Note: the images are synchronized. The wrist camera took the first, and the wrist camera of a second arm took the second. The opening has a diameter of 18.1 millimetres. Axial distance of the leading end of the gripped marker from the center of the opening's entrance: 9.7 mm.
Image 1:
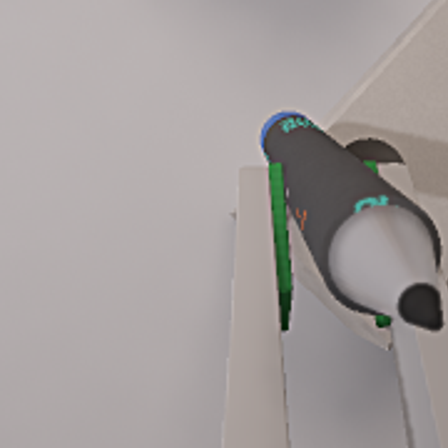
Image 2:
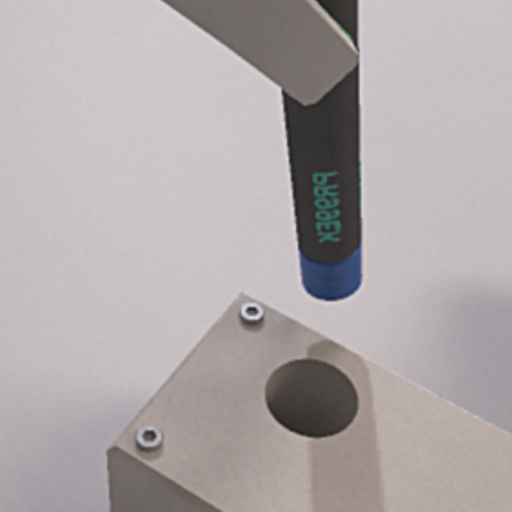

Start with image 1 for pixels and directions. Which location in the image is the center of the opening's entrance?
[368, 177]
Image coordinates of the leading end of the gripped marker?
[287, 138]
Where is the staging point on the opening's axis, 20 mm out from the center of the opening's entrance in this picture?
[391, 171]
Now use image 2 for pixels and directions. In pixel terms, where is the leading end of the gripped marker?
[332, 281]
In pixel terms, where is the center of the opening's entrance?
[311, 397]
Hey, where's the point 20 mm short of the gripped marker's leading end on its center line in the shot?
[327, 207]
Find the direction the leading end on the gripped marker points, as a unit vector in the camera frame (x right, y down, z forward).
[0.15, 0.59, 0.80]
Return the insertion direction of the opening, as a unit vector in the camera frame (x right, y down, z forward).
[-0.08, 0.59, 0.80]
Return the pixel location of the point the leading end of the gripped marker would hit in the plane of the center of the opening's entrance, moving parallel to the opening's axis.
[323, 312]
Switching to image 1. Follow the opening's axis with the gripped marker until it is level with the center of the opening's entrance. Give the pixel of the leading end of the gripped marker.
[281, 143]
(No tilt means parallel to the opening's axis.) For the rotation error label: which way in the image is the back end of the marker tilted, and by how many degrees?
Left, 3°
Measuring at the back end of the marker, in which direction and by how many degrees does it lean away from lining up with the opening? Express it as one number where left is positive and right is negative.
+3°
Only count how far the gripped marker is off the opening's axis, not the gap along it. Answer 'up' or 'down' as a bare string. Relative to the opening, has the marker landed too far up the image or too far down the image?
up
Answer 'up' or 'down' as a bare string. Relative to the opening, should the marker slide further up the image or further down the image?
down
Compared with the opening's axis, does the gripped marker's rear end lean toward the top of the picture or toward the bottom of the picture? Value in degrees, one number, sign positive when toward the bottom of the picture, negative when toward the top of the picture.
13
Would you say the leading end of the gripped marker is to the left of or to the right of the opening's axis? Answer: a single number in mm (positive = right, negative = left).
-20
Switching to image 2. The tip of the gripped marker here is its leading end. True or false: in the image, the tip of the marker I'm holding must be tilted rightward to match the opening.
False
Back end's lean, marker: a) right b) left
b
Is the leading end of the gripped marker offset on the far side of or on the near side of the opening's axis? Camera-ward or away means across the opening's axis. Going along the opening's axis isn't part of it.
far side
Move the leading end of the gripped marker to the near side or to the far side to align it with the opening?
near side
